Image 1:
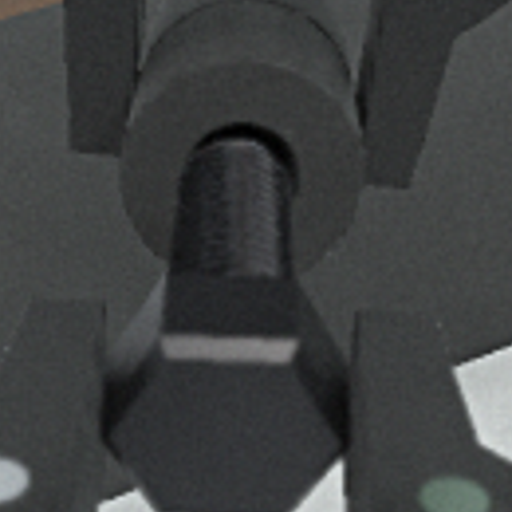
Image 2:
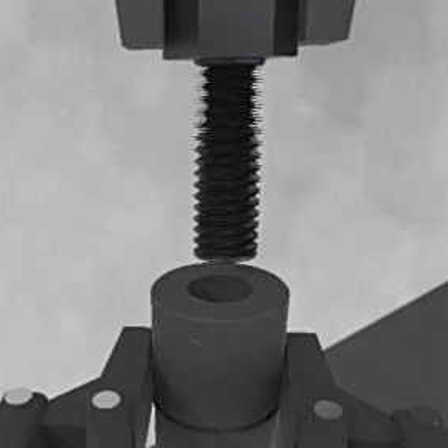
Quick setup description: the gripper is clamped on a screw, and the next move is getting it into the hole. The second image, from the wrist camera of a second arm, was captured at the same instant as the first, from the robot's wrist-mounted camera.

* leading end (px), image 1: (234, 188)
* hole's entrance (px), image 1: (241, 178)
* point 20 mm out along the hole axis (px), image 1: (238, 251)
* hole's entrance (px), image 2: (219, 288)
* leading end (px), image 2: (225, 255)
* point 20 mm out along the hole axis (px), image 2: (223, 182)
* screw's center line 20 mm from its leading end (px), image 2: (228, 137)
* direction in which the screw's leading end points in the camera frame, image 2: [0.02, 0.91, 0.42]
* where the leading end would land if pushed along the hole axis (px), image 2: (224, 291)
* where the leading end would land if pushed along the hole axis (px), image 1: (235, 164)
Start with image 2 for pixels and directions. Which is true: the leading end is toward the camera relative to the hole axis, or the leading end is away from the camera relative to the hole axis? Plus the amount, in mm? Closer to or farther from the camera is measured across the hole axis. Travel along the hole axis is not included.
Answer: toward, 1 mm
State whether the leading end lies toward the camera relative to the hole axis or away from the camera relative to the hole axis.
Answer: toward
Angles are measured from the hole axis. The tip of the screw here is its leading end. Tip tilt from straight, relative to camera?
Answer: 8° toward the camera.
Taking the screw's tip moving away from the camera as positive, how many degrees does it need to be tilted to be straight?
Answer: 8°
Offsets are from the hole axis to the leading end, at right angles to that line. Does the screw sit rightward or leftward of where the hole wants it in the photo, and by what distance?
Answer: Rightward, 1 mm
